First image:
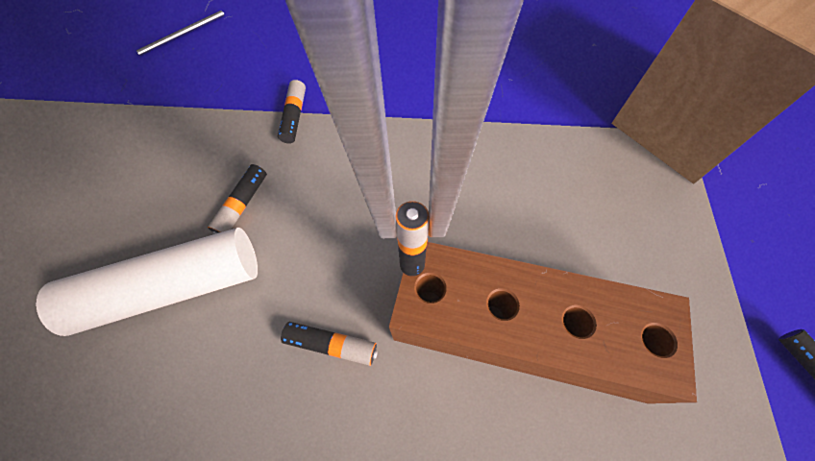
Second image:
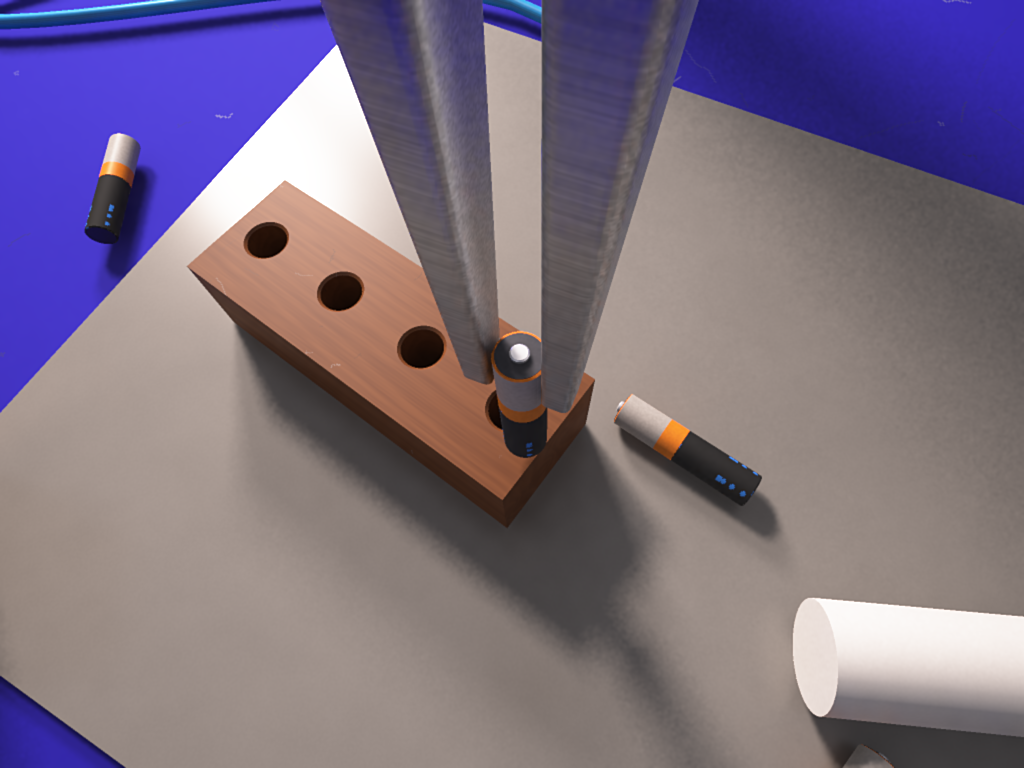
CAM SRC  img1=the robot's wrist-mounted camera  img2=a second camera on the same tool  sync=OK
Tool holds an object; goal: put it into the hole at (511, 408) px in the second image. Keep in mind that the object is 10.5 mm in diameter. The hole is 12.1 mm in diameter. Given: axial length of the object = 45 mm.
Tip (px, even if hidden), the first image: [412, 264]
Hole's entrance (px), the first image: [430, 287]
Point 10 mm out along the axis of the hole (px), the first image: [431, 280]
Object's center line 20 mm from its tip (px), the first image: [412, 245]
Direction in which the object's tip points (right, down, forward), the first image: [0.01, 0.43, 0.90]
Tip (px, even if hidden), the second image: [525, 437]
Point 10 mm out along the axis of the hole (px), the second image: [509, 393]
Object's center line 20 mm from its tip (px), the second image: [523, 406]
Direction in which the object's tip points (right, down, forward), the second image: [0.04, 0.42, 0.91]
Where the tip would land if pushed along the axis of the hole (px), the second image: [525, 446]
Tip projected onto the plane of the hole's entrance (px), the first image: [412, 269]

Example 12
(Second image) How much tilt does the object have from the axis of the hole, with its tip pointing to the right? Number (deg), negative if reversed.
1

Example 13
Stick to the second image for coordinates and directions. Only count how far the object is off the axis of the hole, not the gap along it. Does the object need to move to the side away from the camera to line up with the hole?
Yes

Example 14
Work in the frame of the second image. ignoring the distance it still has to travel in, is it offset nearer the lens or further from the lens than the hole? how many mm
nearer the lens, 10.6 mm
